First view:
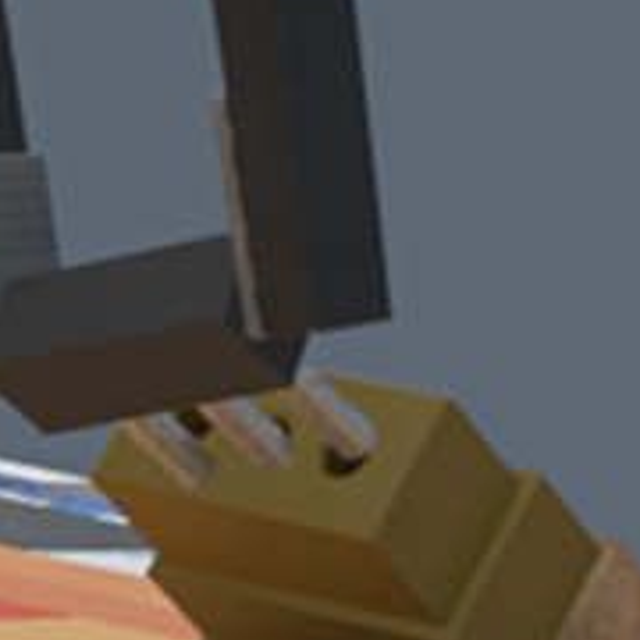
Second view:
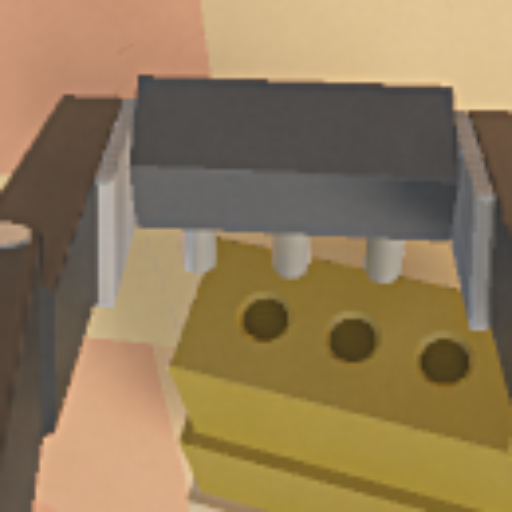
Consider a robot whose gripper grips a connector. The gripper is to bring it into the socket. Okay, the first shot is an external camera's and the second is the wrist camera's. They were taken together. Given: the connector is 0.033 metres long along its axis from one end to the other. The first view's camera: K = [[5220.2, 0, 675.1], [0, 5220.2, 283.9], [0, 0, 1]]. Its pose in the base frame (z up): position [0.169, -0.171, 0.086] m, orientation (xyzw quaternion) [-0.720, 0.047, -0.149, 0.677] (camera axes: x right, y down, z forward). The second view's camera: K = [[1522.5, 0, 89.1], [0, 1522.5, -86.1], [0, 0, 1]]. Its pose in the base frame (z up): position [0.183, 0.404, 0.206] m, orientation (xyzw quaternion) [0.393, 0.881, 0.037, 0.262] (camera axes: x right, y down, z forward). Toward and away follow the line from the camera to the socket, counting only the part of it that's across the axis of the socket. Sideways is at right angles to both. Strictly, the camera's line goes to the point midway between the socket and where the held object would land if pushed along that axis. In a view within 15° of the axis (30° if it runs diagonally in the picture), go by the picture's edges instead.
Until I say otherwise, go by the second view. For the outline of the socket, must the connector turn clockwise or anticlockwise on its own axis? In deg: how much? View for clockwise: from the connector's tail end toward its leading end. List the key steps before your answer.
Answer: Across its leading end, its midline runs from [182, 256] to [399, 267]
Matched to the socket, that would run from [188, 231] to [396, 294]
So it's rolled about 15° anticlockwise
Answer: Clockwise, 15 deg

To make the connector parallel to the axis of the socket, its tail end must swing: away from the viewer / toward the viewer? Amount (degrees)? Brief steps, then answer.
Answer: If it were straight, the connector would be seen about 31° from end-on
It's seen about 28° from end-on
Its tail end leans 31 - 28 = 3° toward the viewer, so its leading end points away from the viewer
Answer: Away, 3 deg

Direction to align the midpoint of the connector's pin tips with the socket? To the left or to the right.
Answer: Right

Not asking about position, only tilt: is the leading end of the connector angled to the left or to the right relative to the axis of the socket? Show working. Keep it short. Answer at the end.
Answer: Leading end at [290, 262]
30 mm back along its center line: [292, 138]
If it were straight, that would be at [252, 132]
The difference has a component of 36.9 px to the right
At about 8.55 px/mm, that's 36.9 / 8.55 = 4.3 mm
Its tail end leans asin(4.3 / 30) = 8° that way, so its leading end points to the left
Answer: Left

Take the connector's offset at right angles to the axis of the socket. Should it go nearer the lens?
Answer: Yes

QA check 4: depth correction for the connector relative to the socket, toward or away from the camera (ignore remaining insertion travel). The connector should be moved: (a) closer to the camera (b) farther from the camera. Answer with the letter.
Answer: a
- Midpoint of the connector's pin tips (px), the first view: [278, 457]
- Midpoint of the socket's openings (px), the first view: [265, 436]
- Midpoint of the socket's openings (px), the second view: [352, 337]
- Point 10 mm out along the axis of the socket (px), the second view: [342, 299]
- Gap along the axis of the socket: 6.3 mm
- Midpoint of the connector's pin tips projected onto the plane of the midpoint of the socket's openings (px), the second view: [296, 286]
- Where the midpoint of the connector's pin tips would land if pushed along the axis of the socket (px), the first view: [303, 486]
